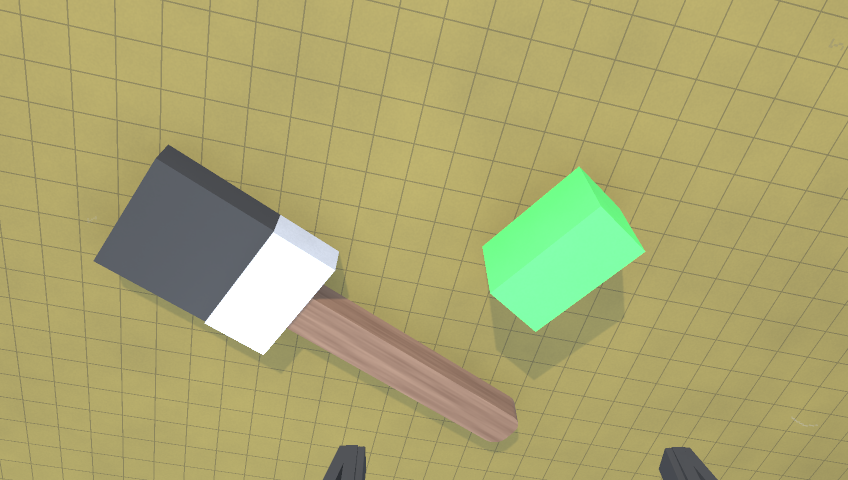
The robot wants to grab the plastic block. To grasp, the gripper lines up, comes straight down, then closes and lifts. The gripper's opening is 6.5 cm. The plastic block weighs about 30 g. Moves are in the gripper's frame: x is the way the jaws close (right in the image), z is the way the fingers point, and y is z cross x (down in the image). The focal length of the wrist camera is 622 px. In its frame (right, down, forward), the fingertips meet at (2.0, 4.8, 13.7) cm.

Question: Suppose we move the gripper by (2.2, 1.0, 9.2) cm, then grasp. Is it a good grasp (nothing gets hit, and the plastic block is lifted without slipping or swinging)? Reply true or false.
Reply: true

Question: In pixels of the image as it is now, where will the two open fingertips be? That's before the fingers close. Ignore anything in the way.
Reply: (449, 267) and (631, 269)
